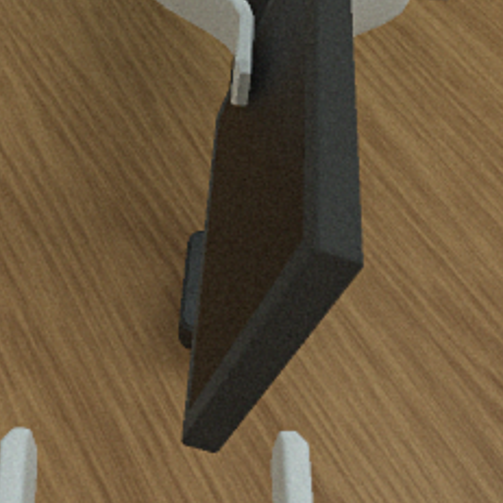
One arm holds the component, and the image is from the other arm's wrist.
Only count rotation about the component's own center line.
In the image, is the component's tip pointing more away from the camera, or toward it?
toward

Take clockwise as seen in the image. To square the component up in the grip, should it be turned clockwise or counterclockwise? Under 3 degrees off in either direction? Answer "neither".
counterclockwise
